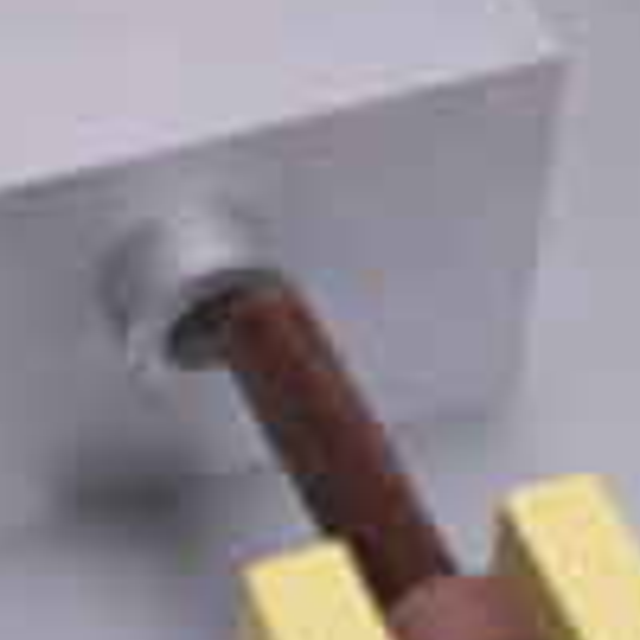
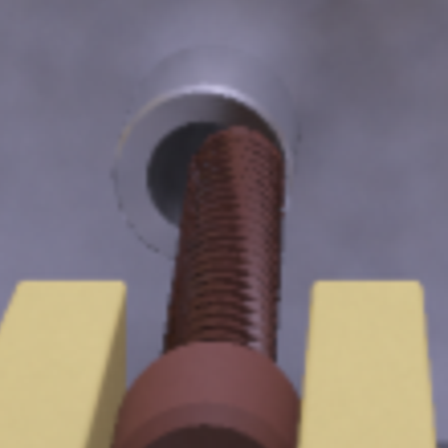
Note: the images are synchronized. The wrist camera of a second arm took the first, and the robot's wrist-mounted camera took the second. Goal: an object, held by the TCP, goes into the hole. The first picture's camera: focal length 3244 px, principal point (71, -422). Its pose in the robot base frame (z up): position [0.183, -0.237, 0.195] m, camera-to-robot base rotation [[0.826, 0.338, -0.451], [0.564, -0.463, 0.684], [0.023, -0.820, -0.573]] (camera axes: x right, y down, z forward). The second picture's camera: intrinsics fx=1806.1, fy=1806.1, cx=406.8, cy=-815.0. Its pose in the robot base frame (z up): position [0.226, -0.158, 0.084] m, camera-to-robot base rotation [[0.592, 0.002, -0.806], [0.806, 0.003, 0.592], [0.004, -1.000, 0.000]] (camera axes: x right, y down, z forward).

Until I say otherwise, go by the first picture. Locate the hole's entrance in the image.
(218, 330)
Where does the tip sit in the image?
(262, 326)
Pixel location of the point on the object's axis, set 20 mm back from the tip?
(374, 524)
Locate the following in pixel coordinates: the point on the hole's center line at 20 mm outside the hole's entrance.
(318, 528)
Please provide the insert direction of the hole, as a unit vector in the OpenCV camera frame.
[-0.33, -0.55, 0.77]
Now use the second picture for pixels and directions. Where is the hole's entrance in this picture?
(202, 177)
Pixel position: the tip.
(237, 174)
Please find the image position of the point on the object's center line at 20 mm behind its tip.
(221, 335)
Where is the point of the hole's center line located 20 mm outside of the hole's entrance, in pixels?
(170, 333)
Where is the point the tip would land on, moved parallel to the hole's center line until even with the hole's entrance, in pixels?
(239, 164)
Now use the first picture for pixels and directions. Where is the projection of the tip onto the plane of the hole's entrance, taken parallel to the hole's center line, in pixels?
(254, 311)
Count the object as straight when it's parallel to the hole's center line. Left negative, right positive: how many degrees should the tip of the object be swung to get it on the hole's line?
2°
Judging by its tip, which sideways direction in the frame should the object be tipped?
Right
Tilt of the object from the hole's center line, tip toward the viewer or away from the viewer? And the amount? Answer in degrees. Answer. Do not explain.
1° toward
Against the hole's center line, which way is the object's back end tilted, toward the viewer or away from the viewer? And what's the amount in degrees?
1° away
